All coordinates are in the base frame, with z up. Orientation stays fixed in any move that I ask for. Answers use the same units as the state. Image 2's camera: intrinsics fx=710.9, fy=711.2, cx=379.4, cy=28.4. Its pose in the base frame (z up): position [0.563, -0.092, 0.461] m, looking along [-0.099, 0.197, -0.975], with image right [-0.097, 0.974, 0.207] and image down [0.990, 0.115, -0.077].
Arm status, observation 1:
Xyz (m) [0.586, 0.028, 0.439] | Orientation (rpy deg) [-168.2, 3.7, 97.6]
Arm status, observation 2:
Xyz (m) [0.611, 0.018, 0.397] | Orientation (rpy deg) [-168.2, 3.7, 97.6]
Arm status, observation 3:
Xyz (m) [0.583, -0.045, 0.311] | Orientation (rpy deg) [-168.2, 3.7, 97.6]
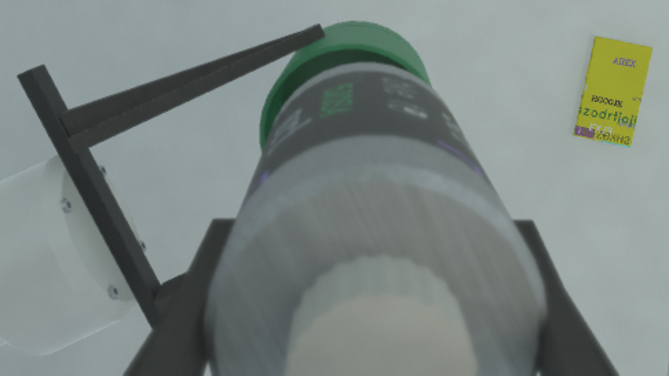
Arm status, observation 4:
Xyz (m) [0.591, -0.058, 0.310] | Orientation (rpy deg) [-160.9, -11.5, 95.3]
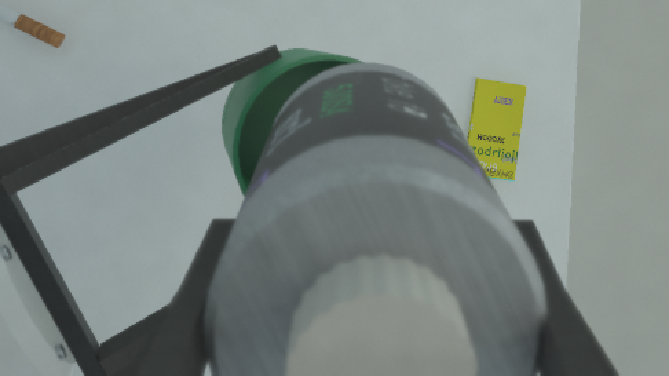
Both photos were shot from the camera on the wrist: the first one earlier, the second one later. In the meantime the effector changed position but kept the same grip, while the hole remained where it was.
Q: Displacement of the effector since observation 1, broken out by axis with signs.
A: [0.005, -0.086, -0.129]
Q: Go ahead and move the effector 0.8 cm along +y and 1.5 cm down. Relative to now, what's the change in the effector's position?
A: [0.000, 0.008, -0.015]
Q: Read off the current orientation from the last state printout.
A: [-160.9, -11.5, 95.3]
